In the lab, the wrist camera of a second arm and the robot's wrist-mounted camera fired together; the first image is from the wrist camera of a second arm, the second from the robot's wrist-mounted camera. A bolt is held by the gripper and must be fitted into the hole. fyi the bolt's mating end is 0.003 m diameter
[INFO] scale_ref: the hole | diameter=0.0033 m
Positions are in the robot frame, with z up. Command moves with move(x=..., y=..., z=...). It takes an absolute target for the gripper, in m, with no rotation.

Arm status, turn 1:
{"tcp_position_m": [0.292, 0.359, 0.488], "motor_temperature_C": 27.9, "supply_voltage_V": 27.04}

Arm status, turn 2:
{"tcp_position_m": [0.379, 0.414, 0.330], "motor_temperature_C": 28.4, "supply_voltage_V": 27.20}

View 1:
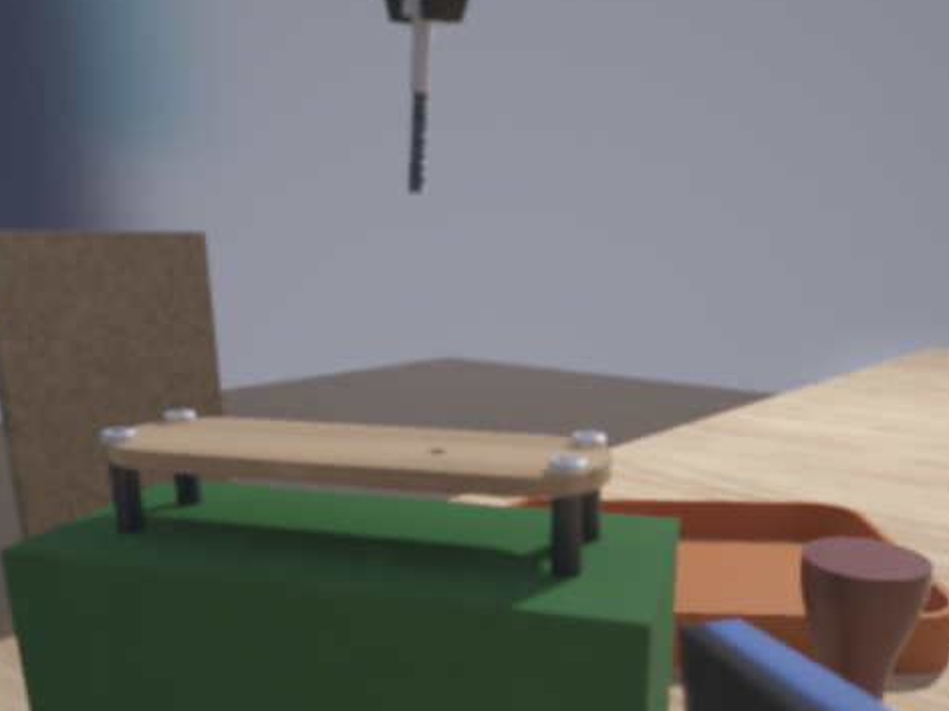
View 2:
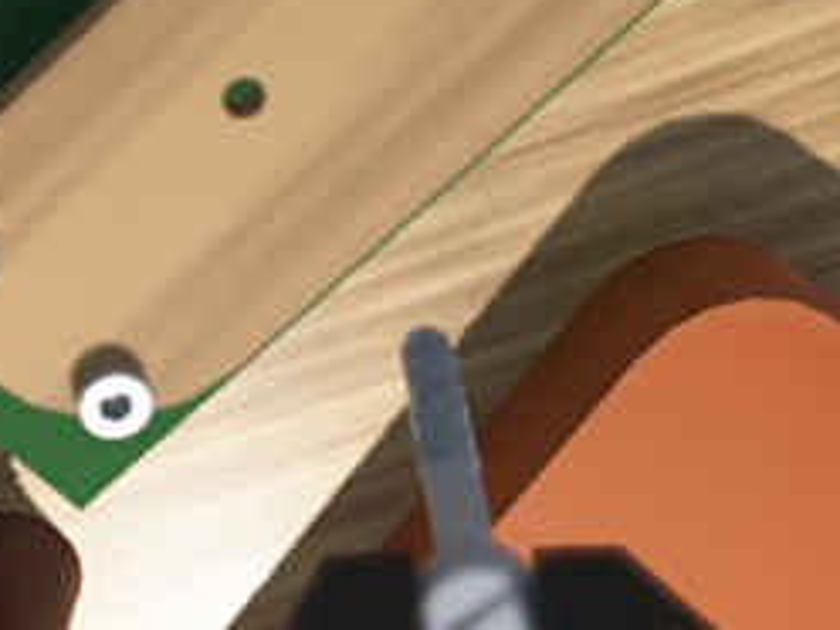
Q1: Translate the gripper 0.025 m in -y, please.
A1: move(x=0.379, y=0.389, z=0.330)

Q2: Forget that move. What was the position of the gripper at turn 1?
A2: [0.292, 0.359, 0.488]
